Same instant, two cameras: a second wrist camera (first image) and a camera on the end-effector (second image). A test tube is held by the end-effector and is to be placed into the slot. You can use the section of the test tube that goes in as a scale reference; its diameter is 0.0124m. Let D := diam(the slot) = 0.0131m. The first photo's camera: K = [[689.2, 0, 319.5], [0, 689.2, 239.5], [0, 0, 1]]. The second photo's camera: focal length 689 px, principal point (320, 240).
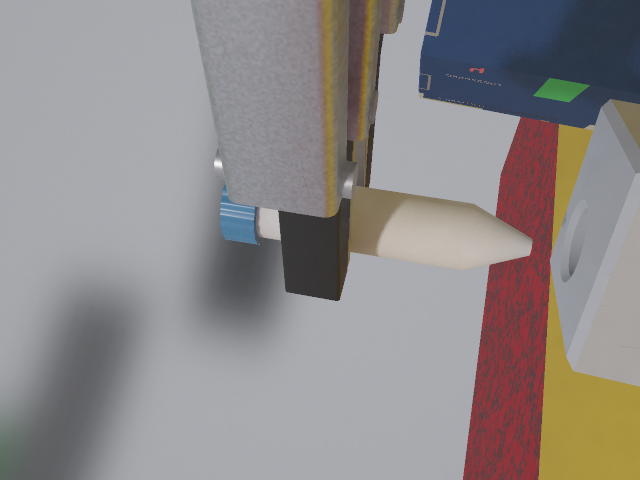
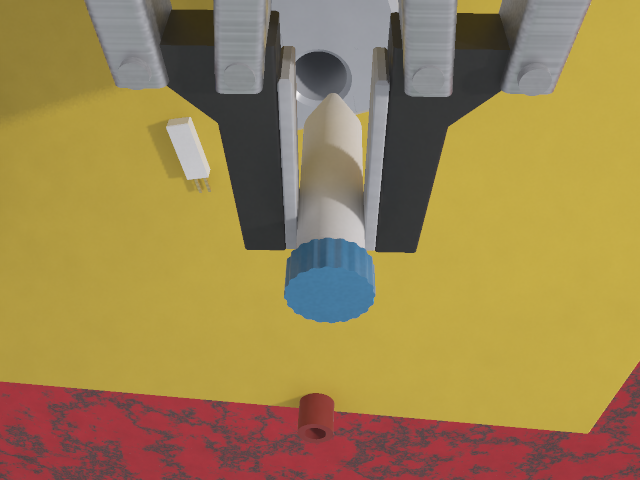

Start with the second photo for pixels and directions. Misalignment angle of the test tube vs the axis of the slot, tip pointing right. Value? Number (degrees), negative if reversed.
-1
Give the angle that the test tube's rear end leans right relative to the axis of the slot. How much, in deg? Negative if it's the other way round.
1
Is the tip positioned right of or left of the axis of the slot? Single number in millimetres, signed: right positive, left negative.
3.6
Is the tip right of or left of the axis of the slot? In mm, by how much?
3.6 mm right
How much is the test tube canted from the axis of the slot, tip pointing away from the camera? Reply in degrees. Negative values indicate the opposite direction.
-3
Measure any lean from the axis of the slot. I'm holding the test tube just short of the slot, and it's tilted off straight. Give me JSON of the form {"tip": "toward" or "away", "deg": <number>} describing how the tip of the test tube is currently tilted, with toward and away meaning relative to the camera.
{"tip": "toward", "deg": 3}
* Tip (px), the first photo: (530, 247)
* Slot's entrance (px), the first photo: (573, 241)
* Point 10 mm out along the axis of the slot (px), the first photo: (518, 229)
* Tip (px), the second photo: (333, 98)
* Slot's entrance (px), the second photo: (318, 79)
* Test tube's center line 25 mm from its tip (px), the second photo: (331, 173)
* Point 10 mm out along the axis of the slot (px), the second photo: (316, 103)
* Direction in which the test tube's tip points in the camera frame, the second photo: [0.02, -0.74, 0.68]
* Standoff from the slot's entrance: 7.6 mm
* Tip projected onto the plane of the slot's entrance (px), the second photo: (334, 80)
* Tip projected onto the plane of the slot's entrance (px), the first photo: (573, 256)
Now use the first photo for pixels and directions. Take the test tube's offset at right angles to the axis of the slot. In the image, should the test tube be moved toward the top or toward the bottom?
Top
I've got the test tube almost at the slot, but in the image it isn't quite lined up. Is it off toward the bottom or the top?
bottom
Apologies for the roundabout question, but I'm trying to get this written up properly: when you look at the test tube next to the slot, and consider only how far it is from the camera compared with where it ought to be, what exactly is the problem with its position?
It's too close to the camera
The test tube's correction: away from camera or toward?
Away from the camera.
